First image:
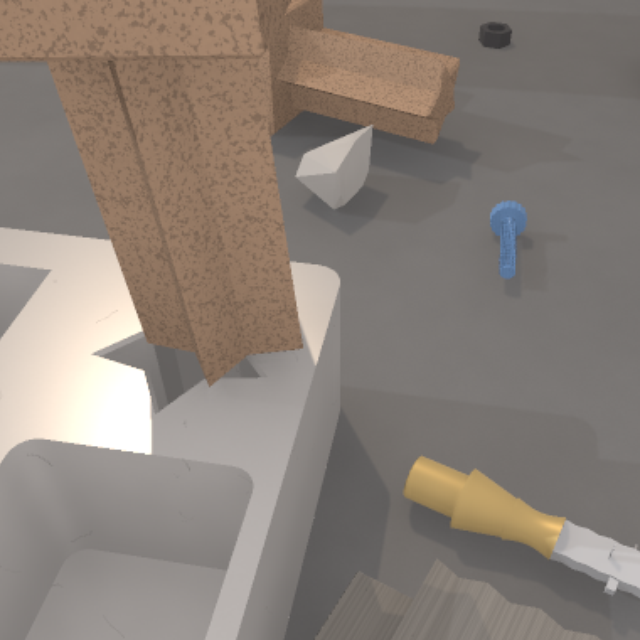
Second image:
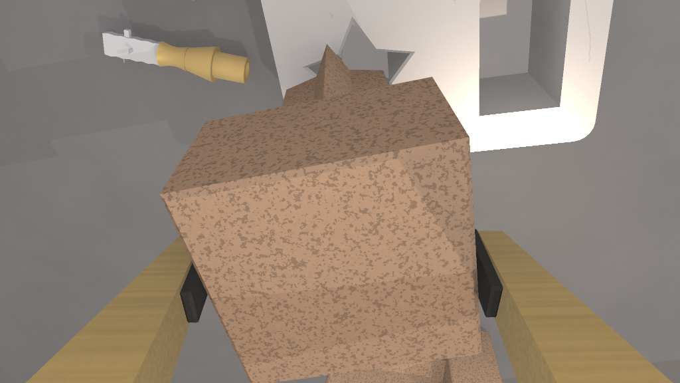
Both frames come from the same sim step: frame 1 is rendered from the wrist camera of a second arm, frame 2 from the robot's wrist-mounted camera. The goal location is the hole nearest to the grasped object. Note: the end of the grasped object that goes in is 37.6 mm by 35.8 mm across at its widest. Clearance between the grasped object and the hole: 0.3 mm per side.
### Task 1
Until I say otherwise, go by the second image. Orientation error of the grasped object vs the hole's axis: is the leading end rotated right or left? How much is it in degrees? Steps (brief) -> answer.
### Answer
Leading end at [337, 94]
50 mm back along its center line: [338, 151]
If it were straight, that would be at [324, 152]
The difference has a component of 13.4 px right
At about 3.4 px/mm, that's 13.4 / 3.4 = 3.9 mm
Its back end leans asin(3.9 / 50) = 4° that way, so its leading end points left
Final answer: left, 4 degrees
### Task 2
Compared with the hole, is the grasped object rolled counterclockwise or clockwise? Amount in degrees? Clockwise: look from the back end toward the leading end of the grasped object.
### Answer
counterclockwise, 3 degrees
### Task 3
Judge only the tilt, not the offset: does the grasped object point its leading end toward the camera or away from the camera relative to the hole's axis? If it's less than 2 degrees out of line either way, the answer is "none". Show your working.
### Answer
If it were straight, the grasped object would be seen about 20° from end-on
It's seen about 19° from end-on
Its back end leans 20 - 19 = 1° toward the camera, so its leading end points away from the camera
Final answer: none
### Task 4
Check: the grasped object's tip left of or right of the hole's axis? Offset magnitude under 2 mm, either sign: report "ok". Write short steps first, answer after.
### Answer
Leading end at [337, 94], hole at [360, 77]
Gap along the axis ≈ 1.5 mm
Pushed straight in, it lands at [337, 92]
Its miss has a component of 19.5 px left
Scale that way ≈ 2.58 px/mm
Offset = 19.5 / 2.58 = 7.6 mm
Final answer: left
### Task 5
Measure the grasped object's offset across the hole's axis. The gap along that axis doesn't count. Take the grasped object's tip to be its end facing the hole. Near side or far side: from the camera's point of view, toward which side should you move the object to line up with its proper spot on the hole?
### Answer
Near side
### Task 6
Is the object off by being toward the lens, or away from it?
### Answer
Away from the lens, 7.5 mm.
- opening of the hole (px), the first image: [188, 345]
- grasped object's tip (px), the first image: [231, 332]
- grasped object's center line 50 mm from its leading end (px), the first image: [183, 136]
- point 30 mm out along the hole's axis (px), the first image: [166, 240]
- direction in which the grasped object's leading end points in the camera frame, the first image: [0.06, 0.70, 0.72]
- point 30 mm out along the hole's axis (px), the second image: [357, 106]
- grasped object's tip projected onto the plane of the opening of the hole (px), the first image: [232, 336]
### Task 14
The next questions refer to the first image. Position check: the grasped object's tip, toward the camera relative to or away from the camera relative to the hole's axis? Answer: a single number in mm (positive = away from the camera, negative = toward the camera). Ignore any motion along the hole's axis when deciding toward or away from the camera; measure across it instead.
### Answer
0.7
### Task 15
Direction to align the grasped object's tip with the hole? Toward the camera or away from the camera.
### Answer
toward
